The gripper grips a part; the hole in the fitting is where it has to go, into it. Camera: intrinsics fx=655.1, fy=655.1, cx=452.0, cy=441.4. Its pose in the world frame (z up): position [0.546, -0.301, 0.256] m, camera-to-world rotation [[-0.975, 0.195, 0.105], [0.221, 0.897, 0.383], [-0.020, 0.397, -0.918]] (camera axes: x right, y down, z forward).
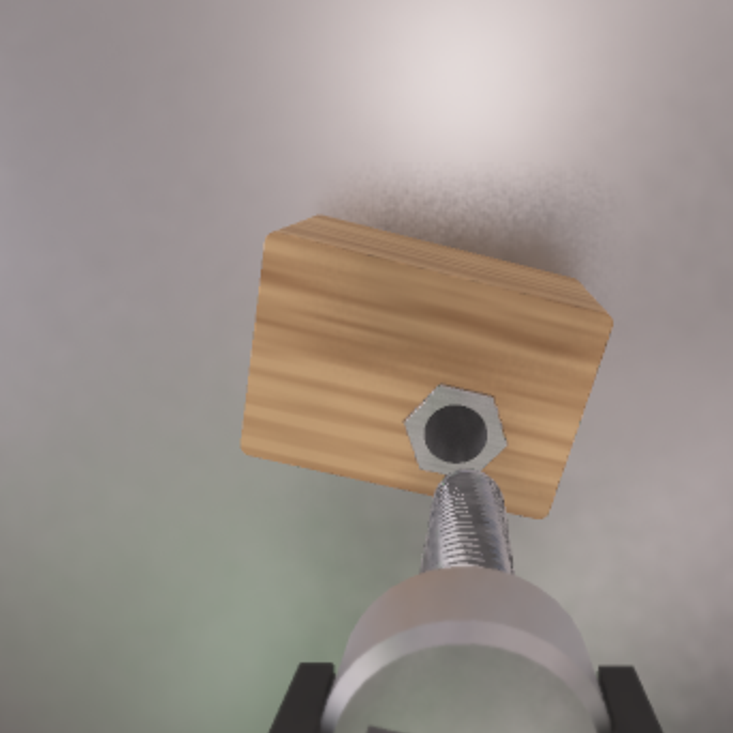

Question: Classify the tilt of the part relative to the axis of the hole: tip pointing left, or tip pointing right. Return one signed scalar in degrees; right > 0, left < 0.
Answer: 1
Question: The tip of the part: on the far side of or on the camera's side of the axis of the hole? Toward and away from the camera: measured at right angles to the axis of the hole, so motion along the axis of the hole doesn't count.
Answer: far side
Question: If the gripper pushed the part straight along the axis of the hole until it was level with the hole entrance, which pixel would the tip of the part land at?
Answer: [467, 455]
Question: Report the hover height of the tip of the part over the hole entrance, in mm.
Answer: 31
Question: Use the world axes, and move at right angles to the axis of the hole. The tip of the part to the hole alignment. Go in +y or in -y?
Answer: -y
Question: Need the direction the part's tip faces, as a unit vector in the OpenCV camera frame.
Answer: [0.03, -0.23, 0.97]
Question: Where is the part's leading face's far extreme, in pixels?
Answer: [467, 532]
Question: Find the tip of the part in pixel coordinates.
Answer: [468, 501]
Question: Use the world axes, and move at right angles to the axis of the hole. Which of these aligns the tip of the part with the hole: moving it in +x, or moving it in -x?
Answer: +x
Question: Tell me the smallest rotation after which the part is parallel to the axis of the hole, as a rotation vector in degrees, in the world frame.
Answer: [-10, 2, 0]
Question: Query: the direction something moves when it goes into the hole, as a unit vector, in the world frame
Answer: [0.00, 0.00, -1.00]
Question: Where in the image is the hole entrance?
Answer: [455, 434]
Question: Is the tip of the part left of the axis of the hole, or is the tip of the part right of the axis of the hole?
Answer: right
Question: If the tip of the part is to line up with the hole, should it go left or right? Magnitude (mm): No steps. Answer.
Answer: 4 mm left
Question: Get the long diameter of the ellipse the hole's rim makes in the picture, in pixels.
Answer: 64
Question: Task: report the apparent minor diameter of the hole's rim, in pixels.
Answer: 58
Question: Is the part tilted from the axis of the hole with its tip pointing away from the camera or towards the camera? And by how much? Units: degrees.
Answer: 10° away
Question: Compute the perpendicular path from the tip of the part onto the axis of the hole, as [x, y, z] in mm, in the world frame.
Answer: [2.3, -7.8, 0.0]
